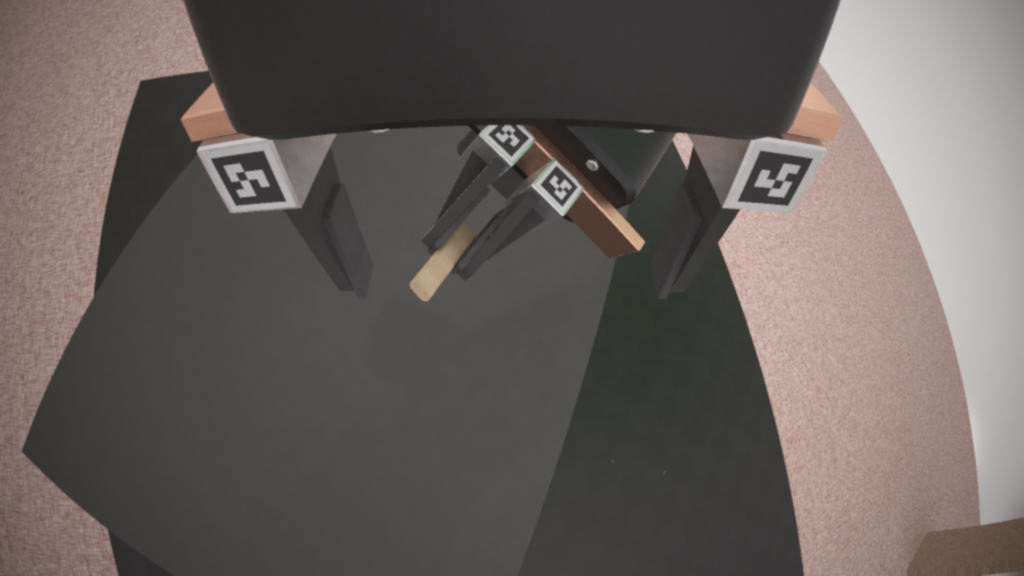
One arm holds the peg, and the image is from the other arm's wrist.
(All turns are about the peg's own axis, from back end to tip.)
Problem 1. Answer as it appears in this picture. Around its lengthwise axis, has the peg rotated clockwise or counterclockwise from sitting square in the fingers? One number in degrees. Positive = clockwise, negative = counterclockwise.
10
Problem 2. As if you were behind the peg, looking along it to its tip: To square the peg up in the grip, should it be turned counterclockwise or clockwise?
Clockwise
